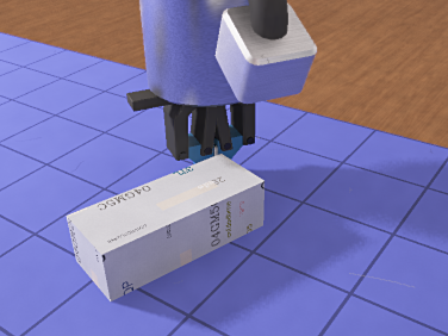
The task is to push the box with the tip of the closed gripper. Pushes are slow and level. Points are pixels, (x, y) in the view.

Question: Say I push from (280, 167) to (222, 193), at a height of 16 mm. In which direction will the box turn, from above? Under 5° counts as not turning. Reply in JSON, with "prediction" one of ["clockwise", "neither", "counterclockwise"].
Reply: {"prediction": "neither"}
